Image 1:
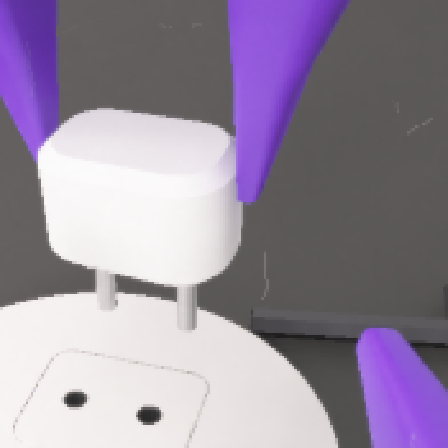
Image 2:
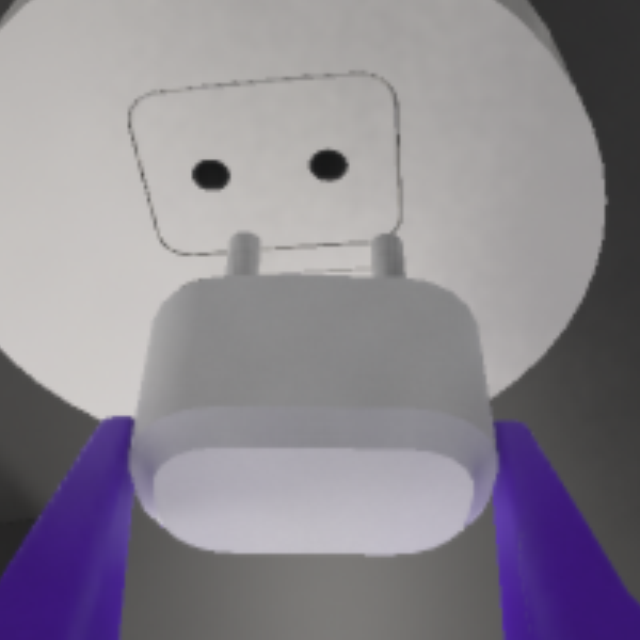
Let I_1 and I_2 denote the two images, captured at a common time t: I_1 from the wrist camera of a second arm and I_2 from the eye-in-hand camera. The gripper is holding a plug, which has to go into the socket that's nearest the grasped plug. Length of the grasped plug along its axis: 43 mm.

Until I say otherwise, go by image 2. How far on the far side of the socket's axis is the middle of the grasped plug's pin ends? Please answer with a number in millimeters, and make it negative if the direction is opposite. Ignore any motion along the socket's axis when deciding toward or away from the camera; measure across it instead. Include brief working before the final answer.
Image 2: leading end at [315, 242], socket at [269, 170]
Image 1: leading end at [146, 316], socket at [111, 407]
Let g be the gap along the axis, d the offset away from image 2's camera, and s the offset to the right in image 2
s ≈ 7.3 mm
In image 2 it looks 9.2 mm out along the axis: 0.56 g + 0.83 d - 0.04 s = 9.2
In image 1 it looks 19.2 mm out along the axis: 0.69 g - 0.62 d - 0.38 s = 19.2
Solving: g = 26.2 mm, d = -6.3 mm
So: -6.3
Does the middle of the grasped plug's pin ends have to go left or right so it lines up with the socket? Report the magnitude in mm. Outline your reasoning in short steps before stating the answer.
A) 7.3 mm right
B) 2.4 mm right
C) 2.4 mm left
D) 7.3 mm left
Leading end at [315, 242], socket at [269, 170]
Gap along the axis ≈ 26.3 mm
Pushed straight in, it lands at [317, 139]
Its miss has a component of 46.1 px right
Scale that way ≈ 6.32 px/mm
Offset = 46.1 / 6.32 = 7.3 mm
So: D
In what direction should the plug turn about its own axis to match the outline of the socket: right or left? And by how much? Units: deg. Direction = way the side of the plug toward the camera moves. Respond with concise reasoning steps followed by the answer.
Across its leading end, its midline runs from [230, 241] to [401, 243]
Matched to the socket, that would run from [230, 248] to [402, 237]
So it's rolled about 6° right
So: Left, 6 degrees
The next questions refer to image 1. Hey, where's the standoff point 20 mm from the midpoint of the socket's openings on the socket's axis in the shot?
[106, 346]
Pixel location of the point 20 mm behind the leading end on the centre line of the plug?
[143, 242]
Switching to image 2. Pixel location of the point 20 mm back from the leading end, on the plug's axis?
[314, 347]
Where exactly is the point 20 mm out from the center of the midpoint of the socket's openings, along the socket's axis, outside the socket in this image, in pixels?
[263, 247]
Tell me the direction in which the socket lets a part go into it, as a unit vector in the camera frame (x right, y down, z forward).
[0.00, -0.81, 0.59]
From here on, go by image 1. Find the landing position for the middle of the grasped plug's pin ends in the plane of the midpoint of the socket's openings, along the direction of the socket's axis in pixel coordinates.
[150, 398]
